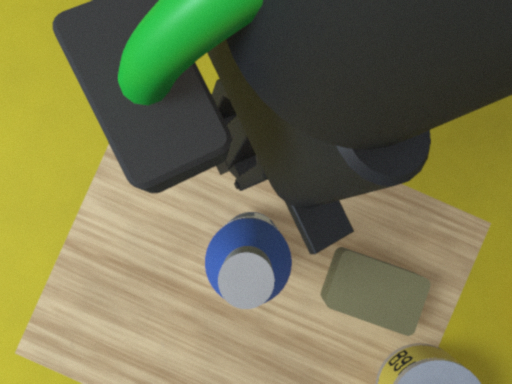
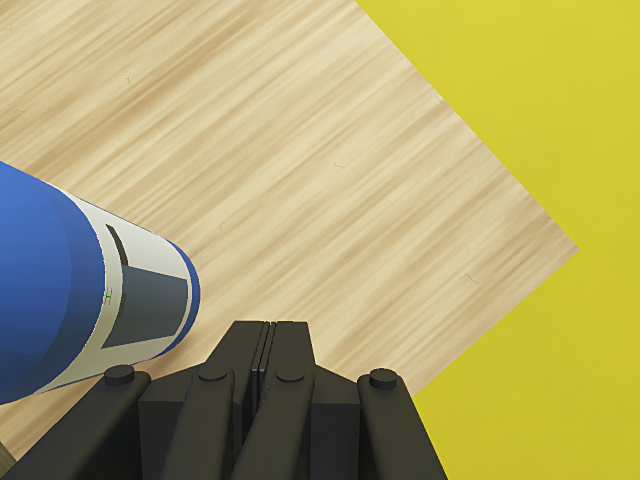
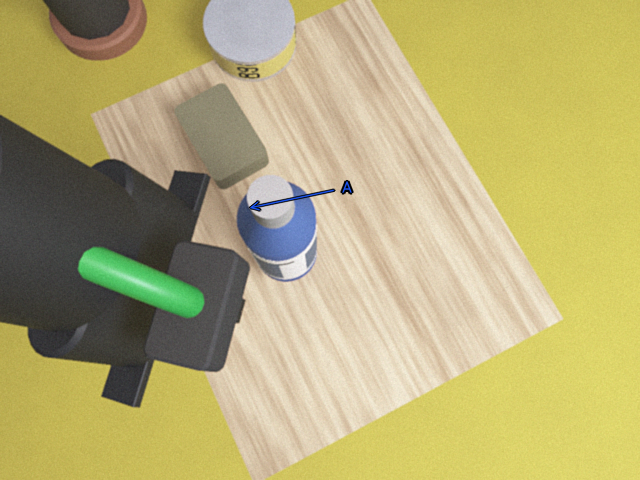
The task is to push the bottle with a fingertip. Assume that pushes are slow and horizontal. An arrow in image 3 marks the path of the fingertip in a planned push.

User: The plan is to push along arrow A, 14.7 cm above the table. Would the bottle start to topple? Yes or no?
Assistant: Yes
